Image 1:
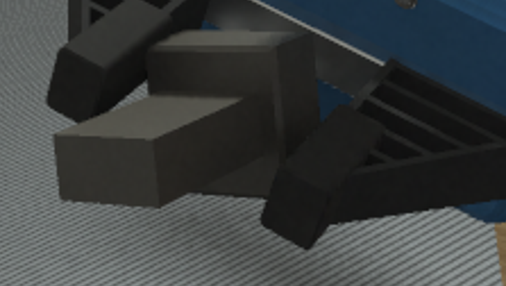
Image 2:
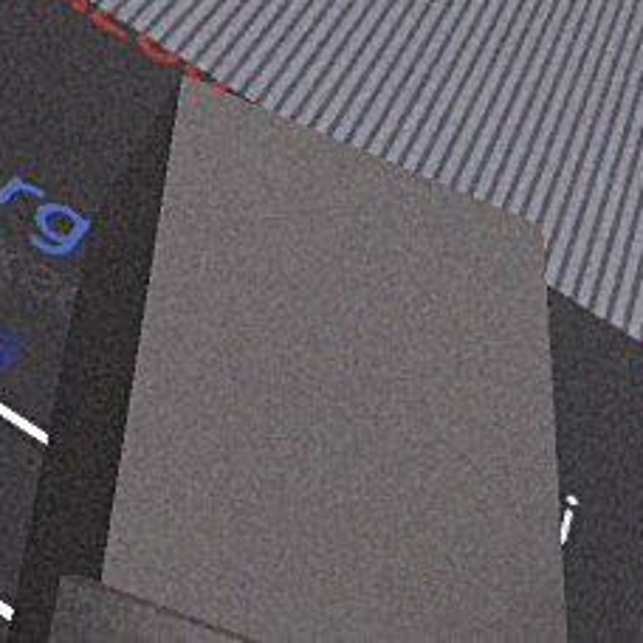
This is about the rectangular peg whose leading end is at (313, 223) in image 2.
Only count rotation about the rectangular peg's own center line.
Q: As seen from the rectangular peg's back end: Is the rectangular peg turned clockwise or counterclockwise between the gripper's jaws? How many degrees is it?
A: clockwise, 28.5°
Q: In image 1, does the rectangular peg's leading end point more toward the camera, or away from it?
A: toward
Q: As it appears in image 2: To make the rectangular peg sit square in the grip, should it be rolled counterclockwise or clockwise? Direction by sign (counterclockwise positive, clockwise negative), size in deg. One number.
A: 28.5
